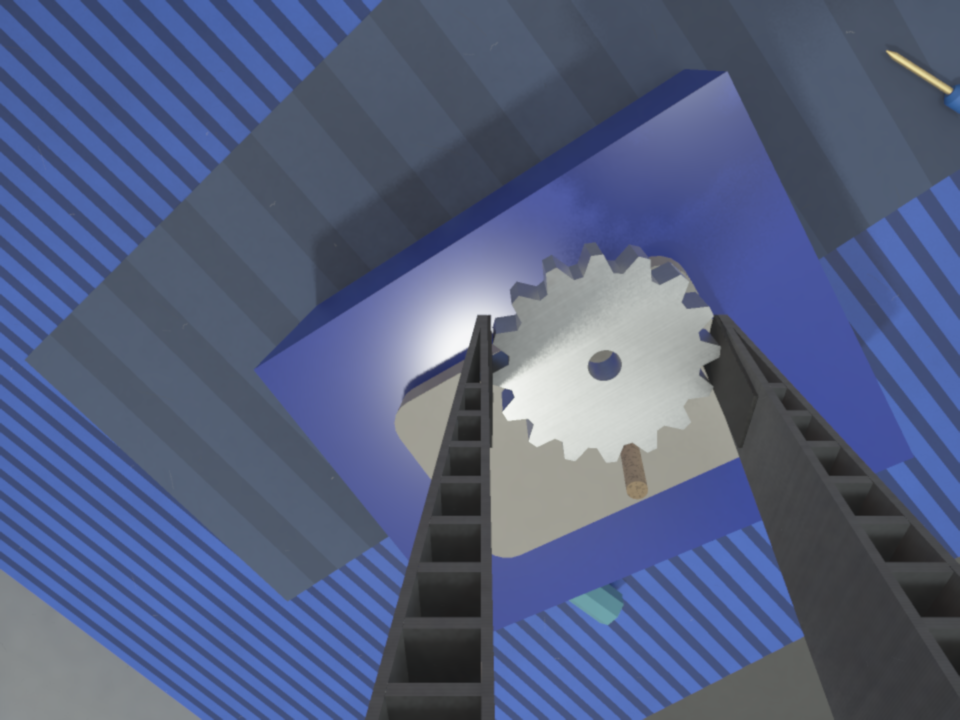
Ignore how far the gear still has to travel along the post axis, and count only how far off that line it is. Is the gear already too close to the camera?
Yes

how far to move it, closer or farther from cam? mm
farther, 45.3 mm

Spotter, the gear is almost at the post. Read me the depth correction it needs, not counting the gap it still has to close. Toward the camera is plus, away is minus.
-45.3 mm

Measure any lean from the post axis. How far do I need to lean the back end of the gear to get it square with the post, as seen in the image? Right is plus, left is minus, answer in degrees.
-6°

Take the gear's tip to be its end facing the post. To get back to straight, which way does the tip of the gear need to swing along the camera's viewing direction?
Away from the camera

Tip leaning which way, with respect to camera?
Toward the camera.

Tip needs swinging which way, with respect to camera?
Away from the camera.

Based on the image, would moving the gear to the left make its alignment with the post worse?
Yes

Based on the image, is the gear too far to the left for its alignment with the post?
Yes

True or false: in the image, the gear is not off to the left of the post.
False
